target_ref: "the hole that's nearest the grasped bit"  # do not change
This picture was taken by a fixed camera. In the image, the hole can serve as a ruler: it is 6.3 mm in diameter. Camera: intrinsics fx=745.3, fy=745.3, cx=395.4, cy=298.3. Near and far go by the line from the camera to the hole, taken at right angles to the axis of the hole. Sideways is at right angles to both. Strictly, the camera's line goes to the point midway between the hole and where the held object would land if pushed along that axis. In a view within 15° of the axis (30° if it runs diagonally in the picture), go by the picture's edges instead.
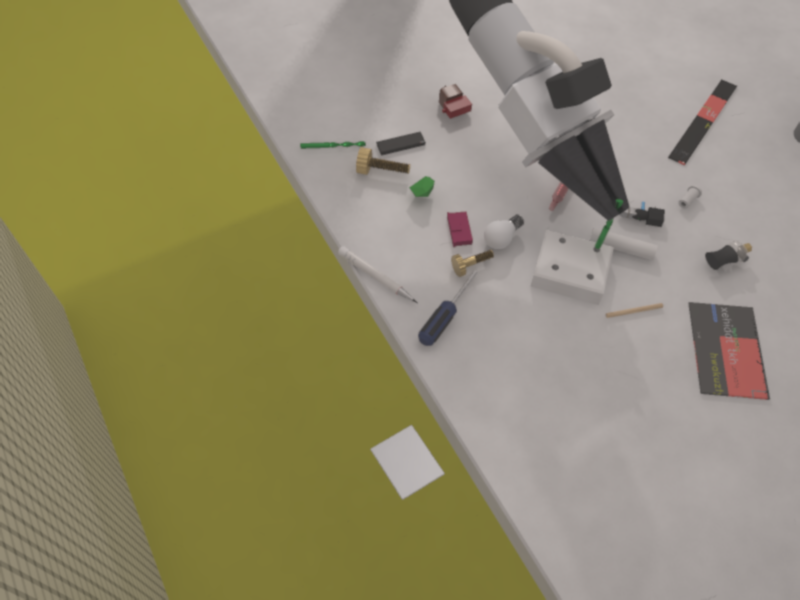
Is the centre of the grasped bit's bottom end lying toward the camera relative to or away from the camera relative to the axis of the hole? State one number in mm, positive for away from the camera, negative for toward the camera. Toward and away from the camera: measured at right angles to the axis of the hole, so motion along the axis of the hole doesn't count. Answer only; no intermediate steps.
1.2

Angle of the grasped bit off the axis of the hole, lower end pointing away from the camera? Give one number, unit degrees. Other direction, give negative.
1

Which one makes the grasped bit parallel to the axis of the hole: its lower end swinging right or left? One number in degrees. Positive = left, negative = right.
-3

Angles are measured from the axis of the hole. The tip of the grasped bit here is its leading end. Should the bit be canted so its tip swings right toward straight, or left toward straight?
Right

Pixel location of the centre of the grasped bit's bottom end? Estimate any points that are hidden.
(597, 246)

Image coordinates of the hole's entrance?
(596, 249)

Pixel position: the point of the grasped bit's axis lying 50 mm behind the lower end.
(615, 210)

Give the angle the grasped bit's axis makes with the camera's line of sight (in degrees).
38 deg

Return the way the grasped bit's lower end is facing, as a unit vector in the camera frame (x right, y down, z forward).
[-0.04, 0.50, 0.86]

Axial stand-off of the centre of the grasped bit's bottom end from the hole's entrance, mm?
2.5 mm

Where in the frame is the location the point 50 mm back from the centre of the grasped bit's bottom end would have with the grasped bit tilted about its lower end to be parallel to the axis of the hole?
(612, 208)

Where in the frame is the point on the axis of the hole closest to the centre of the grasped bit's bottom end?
(597, 247)

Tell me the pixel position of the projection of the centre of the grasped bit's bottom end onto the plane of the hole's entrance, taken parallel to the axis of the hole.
(596, 248)

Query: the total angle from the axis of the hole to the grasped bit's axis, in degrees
3 deg
